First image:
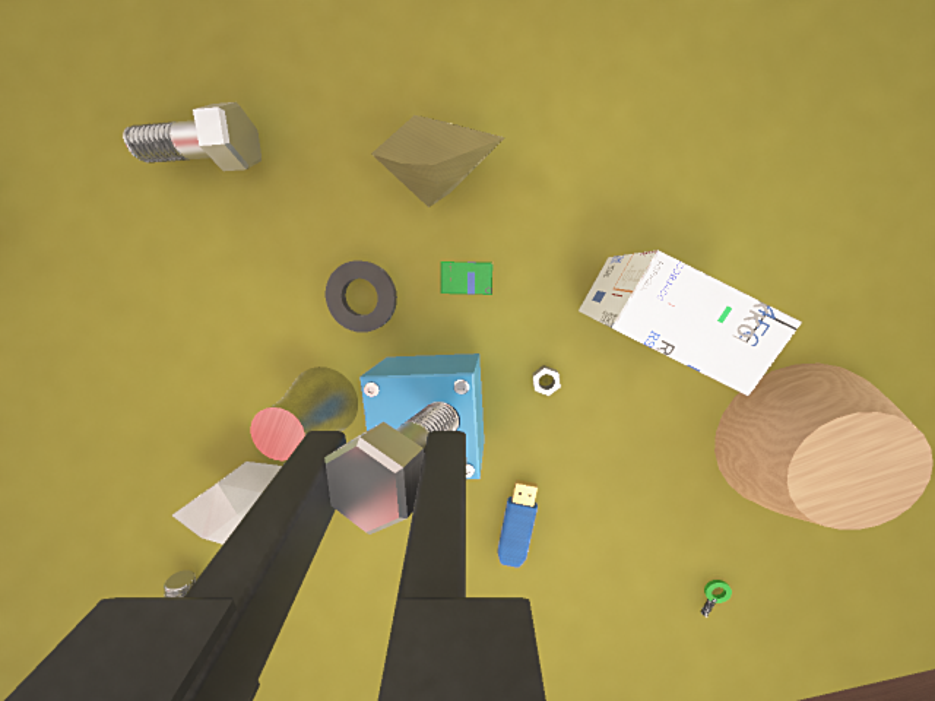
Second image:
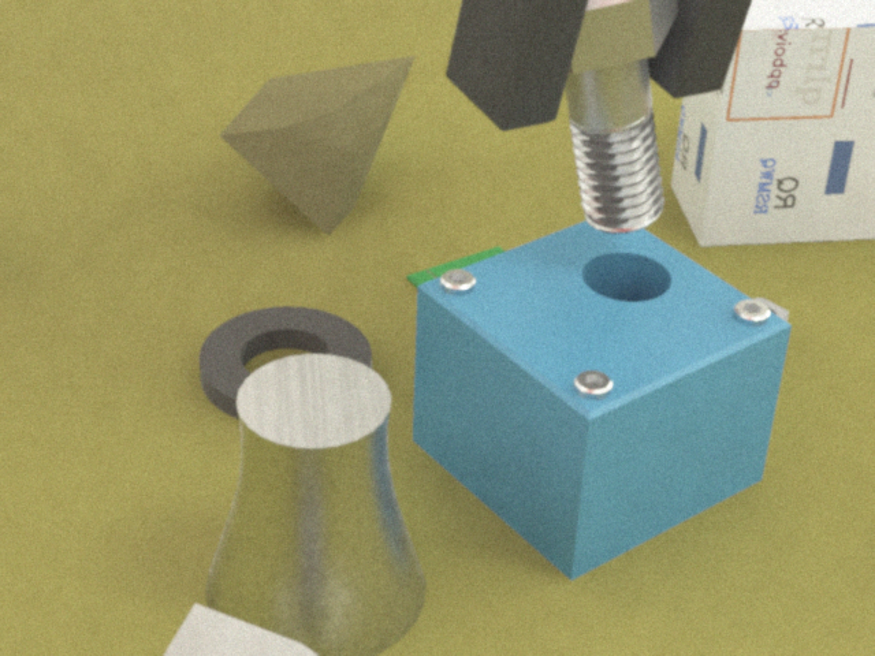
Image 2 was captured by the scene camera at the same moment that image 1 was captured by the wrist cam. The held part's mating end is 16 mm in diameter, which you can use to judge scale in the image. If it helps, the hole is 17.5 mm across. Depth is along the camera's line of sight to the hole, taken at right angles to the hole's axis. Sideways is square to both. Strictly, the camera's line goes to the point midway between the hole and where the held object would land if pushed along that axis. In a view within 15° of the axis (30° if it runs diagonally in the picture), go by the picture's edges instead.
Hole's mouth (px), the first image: (440, 420)
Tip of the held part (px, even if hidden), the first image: (441, 419)
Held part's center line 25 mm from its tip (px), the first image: (412, 444)
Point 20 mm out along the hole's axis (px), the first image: (432, 441)
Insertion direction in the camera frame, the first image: [0.10, -0.21, 0.97]
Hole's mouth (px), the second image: (626, 276)
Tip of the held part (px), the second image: (623, 210)
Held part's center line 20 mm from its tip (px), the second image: (612, 126)
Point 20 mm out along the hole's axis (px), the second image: (637, 188)
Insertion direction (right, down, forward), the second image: [-0.04, 0.82, 0.58]
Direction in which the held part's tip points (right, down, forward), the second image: [0.17, 0.74, 0.65]
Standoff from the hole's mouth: 11.5 mm
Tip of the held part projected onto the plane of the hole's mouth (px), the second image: (618, 260)
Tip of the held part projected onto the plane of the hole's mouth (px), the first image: (445, 409)
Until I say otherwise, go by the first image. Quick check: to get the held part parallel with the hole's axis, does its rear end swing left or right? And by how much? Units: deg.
Right, 13 degrees
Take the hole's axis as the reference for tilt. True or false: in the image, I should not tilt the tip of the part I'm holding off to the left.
False
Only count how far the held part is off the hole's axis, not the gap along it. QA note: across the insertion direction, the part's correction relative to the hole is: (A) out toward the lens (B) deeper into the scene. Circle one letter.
B
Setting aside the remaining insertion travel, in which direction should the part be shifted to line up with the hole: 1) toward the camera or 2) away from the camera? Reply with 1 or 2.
2
